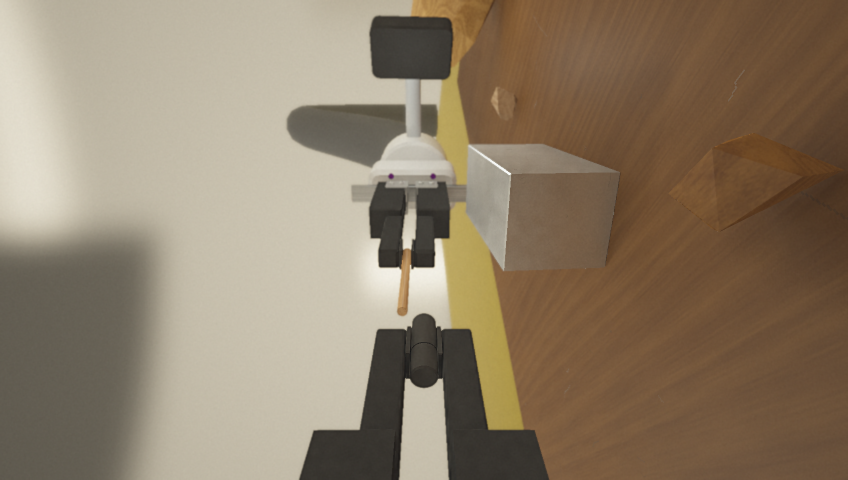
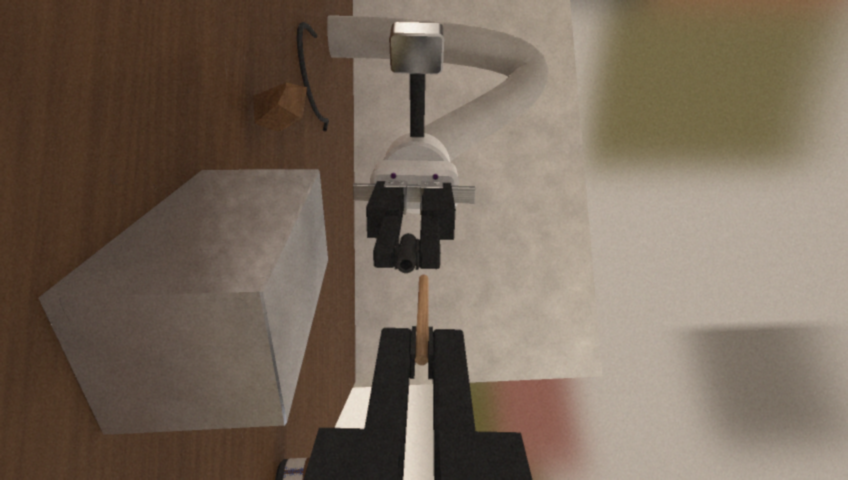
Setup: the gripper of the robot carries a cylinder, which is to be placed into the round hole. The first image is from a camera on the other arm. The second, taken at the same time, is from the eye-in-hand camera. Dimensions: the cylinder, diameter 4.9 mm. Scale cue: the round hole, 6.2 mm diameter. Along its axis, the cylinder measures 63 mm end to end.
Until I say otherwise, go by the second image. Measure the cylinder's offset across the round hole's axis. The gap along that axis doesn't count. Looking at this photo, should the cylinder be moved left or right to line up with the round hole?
It should be moved left.
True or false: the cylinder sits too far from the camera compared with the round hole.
True
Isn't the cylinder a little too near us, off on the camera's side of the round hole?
No
